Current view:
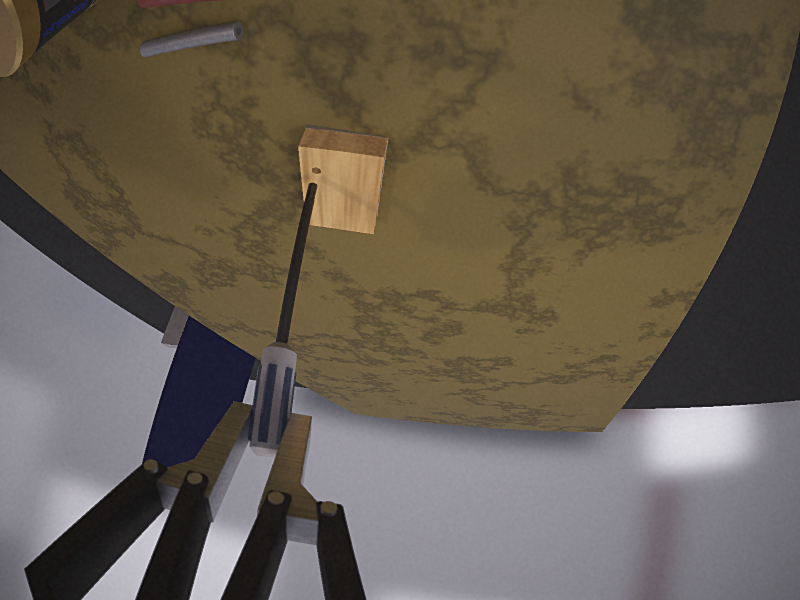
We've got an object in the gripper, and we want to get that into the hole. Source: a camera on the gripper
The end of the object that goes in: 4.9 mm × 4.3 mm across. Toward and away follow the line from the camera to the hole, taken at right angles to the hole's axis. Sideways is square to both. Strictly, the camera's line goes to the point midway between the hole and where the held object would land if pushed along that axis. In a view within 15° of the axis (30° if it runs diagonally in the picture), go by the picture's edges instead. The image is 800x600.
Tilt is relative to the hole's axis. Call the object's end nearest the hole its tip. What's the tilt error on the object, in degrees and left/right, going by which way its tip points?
3.3° left

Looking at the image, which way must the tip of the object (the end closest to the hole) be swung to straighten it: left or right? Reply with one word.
right

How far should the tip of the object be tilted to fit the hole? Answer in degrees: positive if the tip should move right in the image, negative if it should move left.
+3.3°

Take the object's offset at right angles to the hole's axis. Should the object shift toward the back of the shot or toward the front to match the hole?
Toward the front
